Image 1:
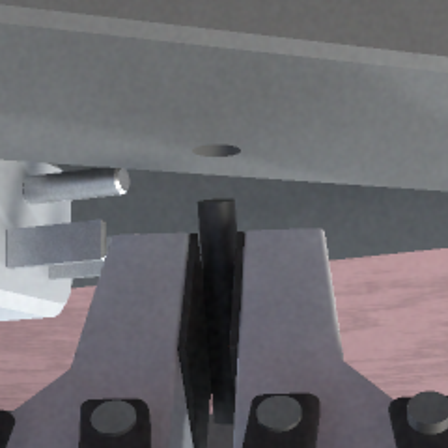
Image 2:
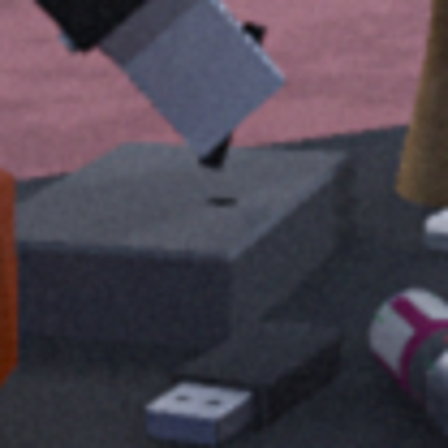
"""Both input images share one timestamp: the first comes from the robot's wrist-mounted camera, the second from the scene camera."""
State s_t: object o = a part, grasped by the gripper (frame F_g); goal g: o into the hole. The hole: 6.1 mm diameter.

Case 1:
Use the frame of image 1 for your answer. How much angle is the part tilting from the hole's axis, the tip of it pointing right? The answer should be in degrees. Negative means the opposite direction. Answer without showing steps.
-3
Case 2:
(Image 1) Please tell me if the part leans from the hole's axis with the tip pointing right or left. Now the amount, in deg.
3° left
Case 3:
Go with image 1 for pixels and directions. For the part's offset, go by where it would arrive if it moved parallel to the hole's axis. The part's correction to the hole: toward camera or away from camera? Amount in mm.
Away from camera, 2 mm.
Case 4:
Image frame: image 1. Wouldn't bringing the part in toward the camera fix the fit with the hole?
No
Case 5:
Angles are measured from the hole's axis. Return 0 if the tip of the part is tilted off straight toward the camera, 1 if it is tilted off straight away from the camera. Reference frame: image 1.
0
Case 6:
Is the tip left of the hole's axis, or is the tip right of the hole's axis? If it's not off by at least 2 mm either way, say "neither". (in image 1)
neither
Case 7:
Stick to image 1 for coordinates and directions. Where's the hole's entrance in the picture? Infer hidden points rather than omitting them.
(216, 150)
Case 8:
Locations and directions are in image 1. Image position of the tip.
(216, 200)
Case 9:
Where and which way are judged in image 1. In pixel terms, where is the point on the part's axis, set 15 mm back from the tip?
(224, 320)
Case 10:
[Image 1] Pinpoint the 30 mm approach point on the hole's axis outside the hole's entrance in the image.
(221, 390)
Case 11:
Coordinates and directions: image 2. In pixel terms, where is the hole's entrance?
(222, 201)
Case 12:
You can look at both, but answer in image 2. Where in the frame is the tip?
(209, 166)
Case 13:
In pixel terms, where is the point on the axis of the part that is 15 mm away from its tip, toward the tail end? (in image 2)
(234, 89)
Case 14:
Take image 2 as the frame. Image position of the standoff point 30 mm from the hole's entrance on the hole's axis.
(221, 43)
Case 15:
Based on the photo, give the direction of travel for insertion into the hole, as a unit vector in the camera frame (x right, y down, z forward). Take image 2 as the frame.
[0.00, 1.00, 0.07]
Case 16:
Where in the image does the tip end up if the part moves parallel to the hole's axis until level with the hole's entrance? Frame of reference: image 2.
(209, 202)
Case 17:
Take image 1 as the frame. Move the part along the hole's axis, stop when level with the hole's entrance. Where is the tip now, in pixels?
(214, 146)
